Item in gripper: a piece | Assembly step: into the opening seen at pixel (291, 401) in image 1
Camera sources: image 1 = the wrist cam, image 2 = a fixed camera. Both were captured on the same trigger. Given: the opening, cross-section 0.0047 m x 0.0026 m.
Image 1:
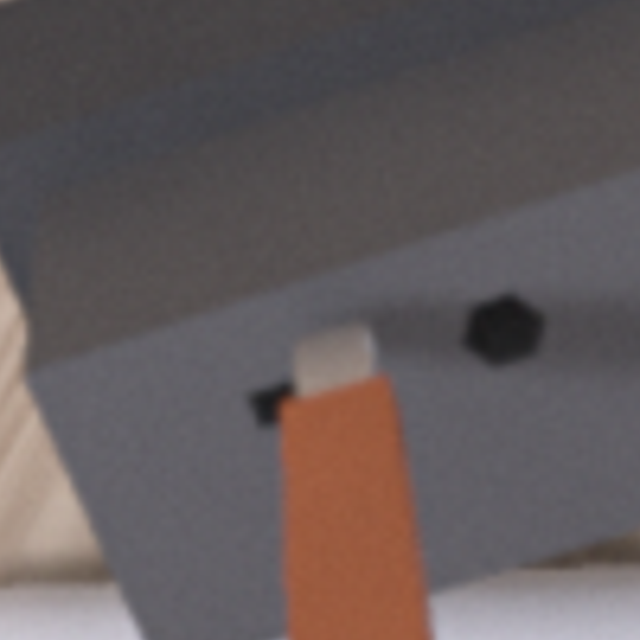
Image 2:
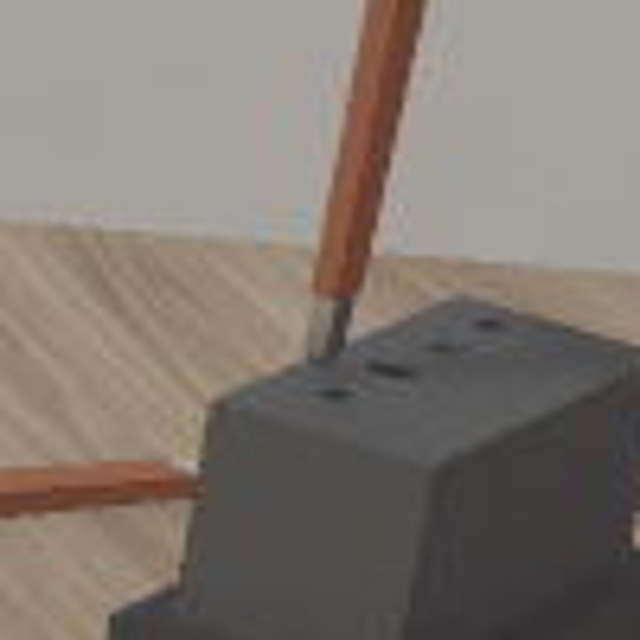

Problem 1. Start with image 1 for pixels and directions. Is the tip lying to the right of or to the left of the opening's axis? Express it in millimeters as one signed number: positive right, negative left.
+3
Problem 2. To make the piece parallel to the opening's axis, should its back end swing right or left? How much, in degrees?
0°
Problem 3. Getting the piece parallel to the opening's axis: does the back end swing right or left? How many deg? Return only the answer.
0°
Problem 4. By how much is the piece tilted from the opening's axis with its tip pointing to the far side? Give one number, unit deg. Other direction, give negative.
-2
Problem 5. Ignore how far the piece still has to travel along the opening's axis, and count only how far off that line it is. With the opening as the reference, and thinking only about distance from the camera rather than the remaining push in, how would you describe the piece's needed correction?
Further from the camera
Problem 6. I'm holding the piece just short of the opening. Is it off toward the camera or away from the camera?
It's off toward the camera.
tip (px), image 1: (334, 334)
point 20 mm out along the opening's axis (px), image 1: (301, 610)
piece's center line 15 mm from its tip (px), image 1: (348, 489)
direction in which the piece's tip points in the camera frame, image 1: [-0.05, -0.36, 0.93]
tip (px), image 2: (320, 364)
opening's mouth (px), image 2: (339, 394)
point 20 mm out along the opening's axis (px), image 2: (375, 195)
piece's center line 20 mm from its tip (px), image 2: (361, 168)
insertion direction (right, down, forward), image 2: [-0.17, 0.98, 0.13]
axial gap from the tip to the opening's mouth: 1 mm
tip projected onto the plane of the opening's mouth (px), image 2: (318, 375)
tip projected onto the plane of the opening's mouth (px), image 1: (333, 324)
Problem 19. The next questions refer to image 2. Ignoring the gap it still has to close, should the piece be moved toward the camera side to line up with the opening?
Yes
